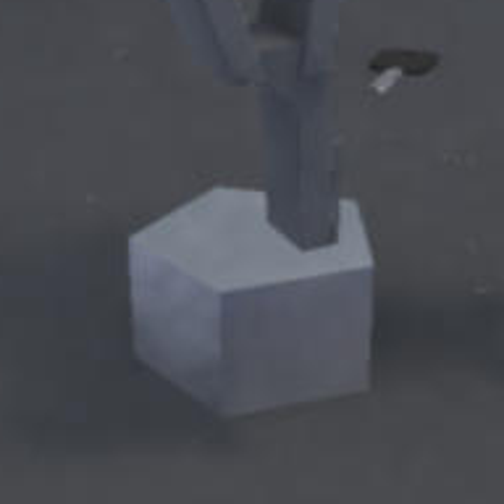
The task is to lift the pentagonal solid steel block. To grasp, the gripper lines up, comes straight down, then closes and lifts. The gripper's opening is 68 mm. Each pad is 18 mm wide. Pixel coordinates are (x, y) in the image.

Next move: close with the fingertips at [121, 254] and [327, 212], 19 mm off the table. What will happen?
It slips out as the fingers close.
